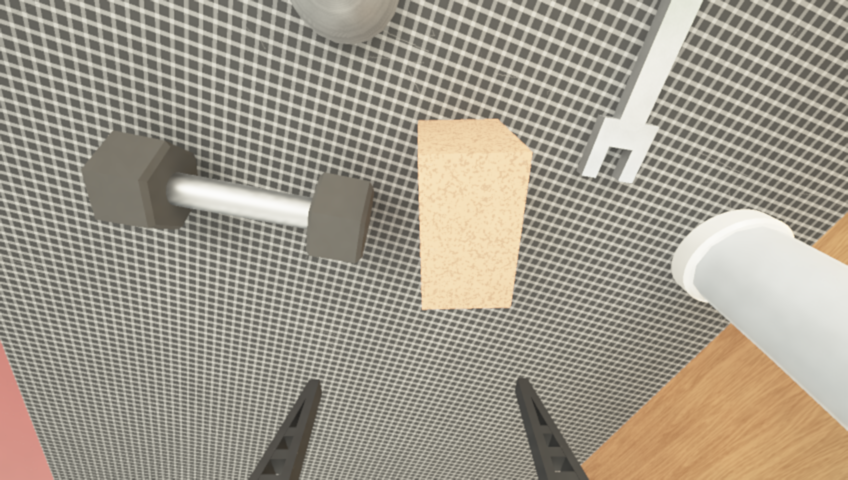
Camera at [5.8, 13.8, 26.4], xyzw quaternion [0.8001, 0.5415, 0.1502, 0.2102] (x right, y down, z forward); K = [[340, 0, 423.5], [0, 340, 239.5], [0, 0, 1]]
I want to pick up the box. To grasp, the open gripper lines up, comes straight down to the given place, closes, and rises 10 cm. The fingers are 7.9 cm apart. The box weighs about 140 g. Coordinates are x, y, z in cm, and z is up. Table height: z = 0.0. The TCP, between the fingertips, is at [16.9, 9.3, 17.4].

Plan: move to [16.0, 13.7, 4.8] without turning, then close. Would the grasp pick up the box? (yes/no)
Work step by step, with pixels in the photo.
Open fingertips: [415, 203] and [529, 203]
Their height above the table: 4.8 cm
Way in: clear.
The fingers overlap it by 4.2 cm from their tips.
Width at the pads: 5.9 cm
Once gripped, the pads press on it head-on.
Weight: about 140 g
Center of mass: [461, 209], 0.6 cm horizontally from the middle of where it's gripped
The pads can hold that.
Answer: yes
